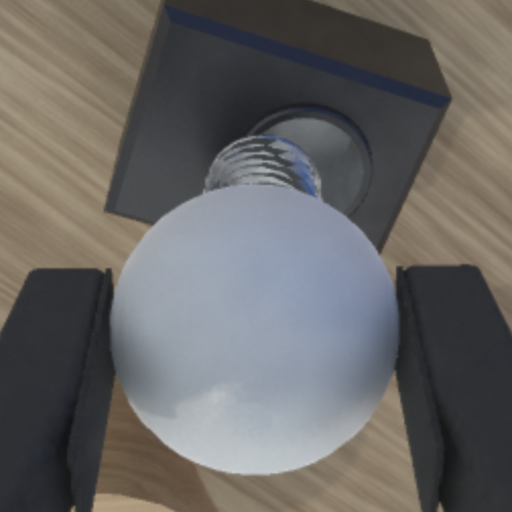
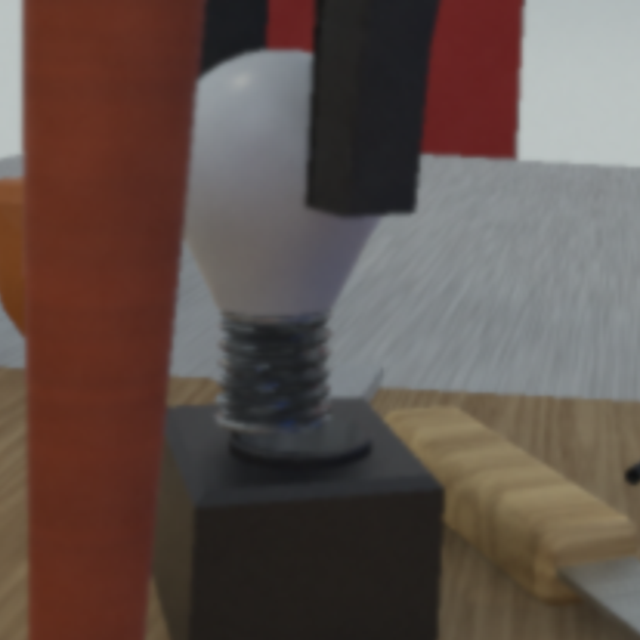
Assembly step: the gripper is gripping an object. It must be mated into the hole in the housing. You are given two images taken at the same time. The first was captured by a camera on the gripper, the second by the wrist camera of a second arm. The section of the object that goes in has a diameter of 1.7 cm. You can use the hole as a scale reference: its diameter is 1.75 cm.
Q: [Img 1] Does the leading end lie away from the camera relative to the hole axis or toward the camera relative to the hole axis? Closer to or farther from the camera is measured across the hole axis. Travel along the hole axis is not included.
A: away
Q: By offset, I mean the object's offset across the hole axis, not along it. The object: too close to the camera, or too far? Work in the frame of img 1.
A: Too far
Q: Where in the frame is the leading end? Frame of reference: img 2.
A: (273, 421)
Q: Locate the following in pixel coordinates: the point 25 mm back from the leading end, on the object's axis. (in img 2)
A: (277, 250)
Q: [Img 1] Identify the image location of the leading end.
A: (263, 184)
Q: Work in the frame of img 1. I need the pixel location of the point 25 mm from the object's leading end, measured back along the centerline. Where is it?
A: (258, 273)
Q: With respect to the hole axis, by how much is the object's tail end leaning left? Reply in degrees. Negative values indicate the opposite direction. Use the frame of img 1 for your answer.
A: 2
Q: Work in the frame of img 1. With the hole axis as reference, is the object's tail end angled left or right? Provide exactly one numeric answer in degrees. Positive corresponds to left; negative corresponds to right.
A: 2
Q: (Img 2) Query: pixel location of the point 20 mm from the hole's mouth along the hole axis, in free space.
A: (308, 294)
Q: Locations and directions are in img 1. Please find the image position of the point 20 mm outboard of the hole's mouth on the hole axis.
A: (309, 242)
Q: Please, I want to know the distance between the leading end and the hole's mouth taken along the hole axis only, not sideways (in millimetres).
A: 0
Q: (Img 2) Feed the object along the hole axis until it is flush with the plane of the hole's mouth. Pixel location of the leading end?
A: (272, 424)
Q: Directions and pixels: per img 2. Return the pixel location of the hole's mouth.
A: (301, 433)
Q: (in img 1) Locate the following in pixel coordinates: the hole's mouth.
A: (303, 174)
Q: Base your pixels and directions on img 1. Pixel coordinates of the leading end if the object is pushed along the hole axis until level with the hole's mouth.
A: (263, 182)
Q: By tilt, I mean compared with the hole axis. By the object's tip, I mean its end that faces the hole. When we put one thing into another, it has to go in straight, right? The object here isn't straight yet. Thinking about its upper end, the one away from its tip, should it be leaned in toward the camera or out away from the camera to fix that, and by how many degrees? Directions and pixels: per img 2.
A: In toward the camera, 2 degrees.
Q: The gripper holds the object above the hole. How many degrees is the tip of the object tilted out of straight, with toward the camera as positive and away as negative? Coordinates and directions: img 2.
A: +2°
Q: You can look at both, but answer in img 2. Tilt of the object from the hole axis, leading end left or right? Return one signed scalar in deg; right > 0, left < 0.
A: 1
